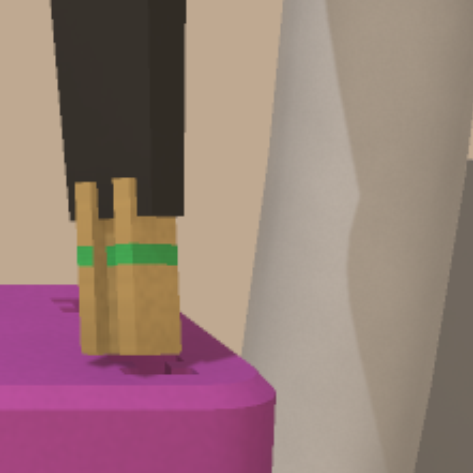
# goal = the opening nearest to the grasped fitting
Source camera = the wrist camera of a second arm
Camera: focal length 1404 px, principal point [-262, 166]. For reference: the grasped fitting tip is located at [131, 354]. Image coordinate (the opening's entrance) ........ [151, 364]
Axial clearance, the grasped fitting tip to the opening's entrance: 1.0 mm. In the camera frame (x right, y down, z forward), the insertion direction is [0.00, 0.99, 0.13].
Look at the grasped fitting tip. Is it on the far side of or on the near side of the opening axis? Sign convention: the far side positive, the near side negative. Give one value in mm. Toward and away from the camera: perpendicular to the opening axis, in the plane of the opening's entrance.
-1
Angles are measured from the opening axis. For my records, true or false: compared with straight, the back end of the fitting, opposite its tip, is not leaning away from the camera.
False
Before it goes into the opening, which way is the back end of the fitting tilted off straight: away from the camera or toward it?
The back end is tilted 13° away from the camera.
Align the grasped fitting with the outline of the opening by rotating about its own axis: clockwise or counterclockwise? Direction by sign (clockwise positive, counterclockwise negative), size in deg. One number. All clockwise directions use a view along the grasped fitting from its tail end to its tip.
35
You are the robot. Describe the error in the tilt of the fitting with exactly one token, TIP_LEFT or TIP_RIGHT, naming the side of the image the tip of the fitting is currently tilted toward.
TIP_RIGHT
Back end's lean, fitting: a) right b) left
b
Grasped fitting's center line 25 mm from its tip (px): [118, 47]
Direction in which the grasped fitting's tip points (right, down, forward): [0.01, 0.99, -0.11]
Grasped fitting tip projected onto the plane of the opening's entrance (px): [130, 366]
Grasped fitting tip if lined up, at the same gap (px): [152, 352]
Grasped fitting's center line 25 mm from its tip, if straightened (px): [142, 41]
